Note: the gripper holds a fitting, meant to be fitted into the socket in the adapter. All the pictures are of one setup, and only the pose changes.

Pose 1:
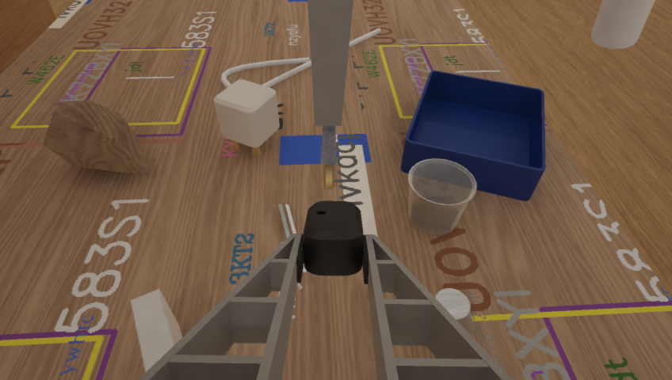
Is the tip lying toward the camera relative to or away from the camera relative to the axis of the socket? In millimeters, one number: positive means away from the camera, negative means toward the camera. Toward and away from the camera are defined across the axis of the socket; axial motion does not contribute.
0
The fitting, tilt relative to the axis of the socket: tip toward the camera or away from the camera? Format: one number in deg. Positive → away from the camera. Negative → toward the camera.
0
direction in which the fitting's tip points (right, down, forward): [-0.01, 0.95, 0.32]

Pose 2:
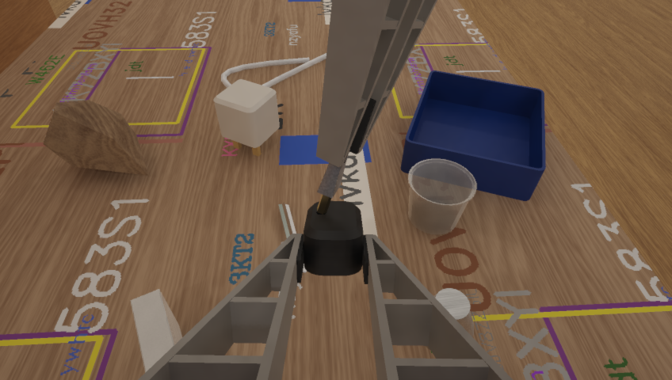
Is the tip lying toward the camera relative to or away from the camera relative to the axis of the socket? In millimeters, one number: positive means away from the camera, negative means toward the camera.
-1
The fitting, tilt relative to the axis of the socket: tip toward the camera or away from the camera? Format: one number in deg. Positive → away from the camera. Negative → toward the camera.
+12
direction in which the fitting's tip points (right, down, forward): [-0.29, 0.83, 0.48]

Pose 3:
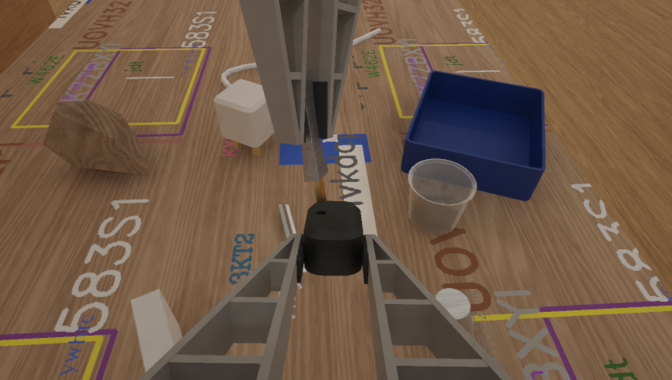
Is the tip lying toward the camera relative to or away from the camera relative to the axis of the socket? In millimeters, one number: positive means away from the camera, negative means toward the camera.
+4
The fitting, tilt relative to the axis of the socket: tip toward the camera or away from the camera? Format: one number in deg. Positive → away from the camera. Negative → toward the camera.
+1
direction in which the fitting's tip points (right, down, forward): [0.15, 0.93, 0.33]

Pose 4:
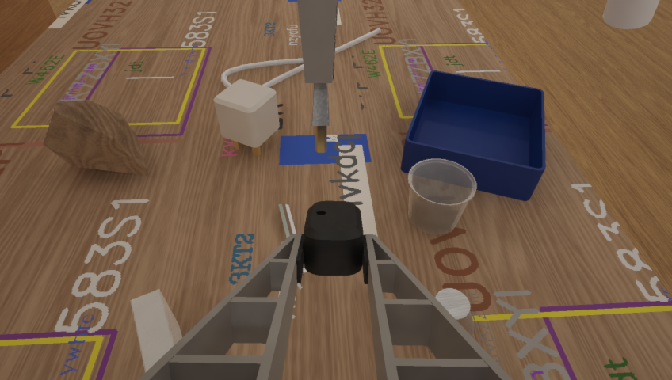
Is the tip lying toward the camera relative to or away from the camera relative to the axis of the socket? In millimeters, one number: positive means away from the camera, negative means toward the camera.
0
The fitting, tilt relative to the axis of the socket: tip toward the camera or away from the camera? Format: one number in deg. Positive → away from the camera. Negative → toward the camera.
0
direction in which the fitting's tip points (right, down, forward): [-0.01, 0.95, 0.32]

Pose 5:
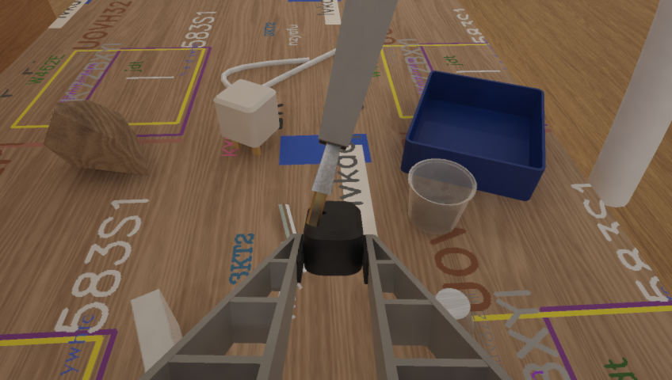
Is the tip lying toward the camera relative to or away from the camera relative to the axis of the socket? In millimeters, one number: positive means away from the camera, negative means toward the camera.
-31
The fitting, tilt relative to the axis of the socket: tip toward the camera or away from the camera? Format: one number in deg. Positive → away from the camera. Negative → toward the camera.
-16
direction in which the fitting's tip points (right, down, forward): [-0.26, 0.97, 0.03]
